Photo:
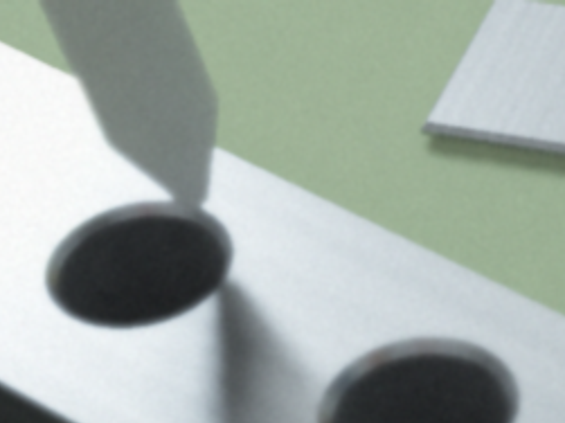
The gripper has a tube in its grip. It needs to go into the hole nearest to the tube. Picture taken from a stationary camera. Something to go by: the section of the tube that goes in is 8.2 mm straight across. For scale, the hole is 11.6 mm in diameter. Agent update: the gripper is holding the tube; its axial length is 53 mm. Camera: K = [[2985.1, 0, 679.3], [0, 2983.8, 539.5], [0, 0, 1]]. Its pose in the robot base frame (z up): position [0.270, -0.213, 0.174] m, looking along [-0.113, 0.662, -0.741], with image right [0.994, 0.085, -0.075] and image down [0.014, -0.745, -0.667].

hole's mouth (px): (138, 263)
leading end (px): (195, 199)
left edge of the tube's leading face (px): (181, 204)
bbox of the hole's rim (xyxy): [54, 206, 222, 322]
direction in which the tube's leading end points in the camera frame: [0.20, 0.66, 0.73]
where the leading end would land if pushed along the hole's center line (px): (204, 233)
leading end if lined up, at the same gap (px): (129, 228)
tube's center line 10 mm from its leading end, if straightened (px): (165, 84)
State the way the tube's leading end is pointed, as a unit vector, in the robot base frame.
[0.13, 0.01, -0.99]
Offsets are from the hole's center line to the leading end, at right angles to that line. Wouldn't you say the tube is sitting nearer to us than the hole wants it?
No
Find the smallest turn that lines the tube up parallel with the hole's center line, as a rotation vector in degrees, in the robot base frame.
[-1, 7, 0]
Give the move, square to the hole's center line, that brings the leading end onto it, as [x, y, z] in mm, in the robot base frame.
[-4.0, -3.0, 0.0]
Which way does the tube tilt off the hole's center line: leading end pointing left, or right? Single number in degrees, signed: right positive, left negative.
7
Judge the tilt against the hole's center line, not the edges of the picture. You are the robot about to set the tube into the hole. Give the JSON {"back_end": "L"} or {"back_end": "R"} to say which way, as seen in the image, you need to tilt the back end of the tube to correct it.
{"back_end": "R"}
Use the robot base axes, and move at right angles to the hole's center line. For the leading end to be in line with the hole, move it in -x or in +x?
-x
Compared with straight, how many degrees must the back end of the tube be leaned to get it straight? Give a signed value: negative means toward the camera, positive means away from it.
-2°
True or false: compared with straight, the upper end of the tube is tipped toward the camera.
False
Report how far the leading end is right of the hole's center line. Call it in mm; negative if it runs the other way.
5
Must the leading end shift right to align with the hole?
no
